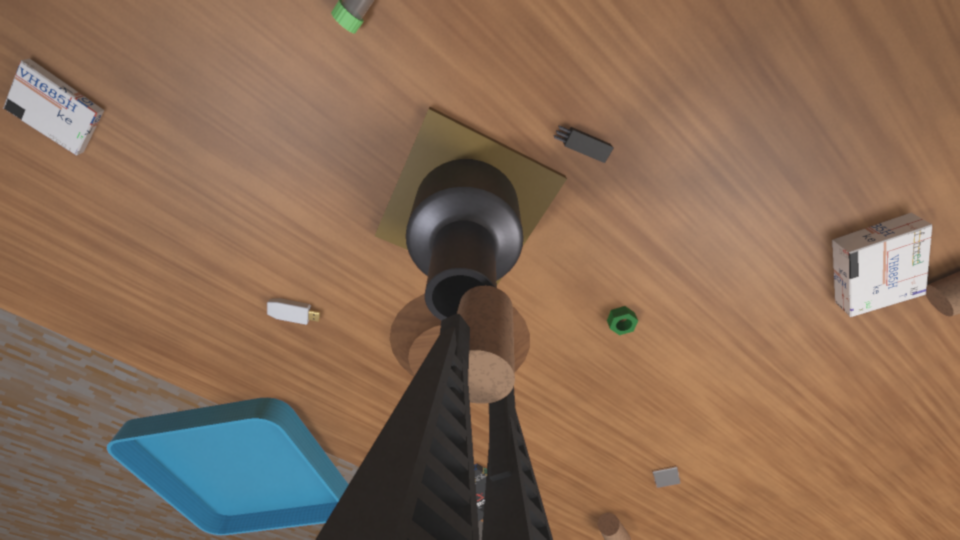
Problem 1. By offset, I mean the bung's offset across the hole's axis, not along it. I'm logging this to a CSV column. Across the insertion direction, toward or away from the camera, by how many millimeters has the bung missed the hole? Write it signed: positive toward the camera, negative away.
-2
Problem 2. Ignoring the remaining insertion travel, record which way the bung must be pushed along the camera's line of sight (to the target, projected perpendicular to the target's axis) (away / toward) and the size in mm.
Toward, 2 mm
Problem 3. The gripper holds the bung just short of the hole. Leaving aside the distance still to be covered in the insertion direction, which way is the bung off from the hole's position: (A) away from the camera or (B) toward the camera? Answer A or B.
A
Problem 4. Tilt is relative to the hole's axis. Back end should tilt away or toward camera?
away
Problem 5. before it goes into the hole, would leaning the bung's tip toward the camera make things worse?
no
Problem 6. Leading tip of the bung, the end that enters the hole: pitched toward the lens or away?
Away
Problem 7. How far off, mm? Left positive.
-10 mm
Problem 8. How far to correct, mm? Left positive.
10 mm
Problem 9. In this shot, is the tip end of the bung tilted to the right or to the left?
It's tilted to the right.
